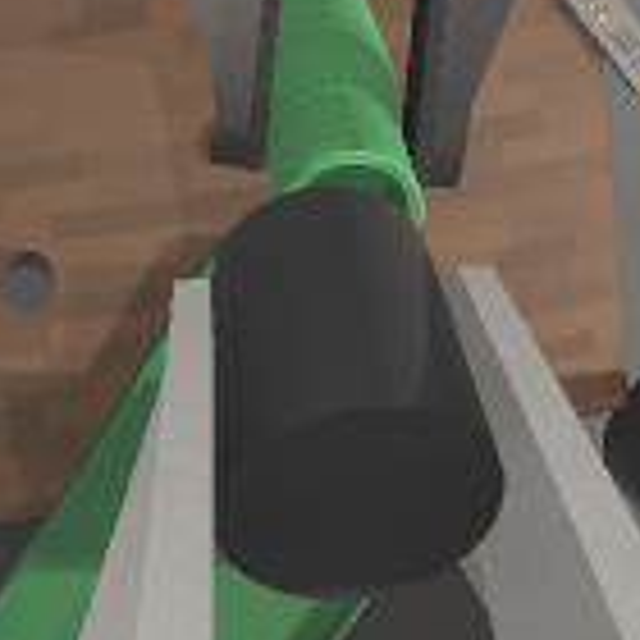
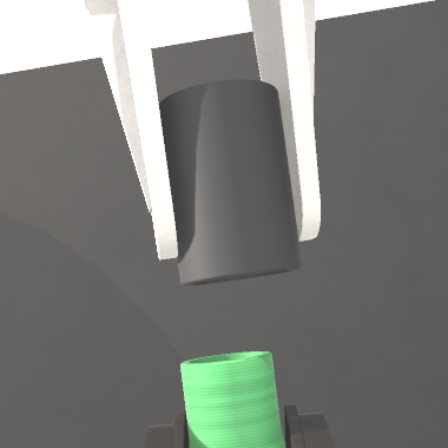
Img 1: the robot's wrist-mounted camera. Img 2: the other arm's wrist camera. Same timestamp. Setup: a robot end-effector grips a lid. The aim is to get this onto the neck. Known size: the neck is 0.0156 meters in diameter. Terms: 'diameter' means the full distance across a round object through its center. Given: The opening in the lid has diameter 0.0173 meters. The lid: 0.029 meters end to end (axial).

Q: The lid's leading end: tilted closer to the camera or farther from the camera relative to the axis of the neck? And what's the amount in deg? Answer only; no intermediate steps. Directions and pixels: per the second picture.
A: 0 degrees
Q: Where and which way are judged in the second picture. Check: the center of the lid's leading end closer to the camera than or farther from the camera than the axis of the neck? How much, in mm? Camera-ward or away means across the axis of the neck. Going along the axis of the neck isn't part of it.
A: Closer, 0.9 mm
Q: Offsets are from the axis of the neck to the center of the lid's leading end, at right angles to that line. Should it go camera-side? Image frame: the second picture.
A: No.
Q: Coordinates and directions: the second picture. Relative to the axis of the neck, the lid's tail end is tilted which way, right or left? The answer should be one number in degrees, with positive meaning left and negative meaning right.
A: 1
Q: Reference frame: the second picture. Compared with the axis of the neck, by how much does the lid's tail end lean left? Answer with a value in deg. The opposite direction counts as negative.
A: 1
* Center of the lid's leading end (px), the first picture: (321, 279)
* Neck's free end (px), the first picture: (349, 217)
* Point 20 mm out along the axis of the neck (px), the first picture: (373, 336)
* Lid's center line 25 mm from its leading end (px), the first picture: (353, 472)
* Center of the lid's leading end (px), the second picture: (241, 277)
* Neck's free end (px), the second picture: (225, 357)
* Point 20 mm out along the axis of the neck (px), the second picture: (211, 240)
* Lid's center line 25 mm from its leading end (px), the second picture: (220, 128)
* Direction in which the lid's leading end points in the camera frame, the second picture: [0.14, 0.99, 0.02]
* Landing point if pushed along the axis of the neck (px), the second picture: (251, 354)
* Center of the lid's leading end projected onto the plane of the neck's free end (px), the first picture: (310, 206)
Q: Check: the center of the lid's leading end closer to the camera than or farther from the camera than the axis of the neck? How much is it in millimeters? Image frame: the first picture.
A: Closer, 2.2 mm
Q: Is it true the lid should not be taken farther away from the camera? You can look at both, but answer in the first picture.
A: No
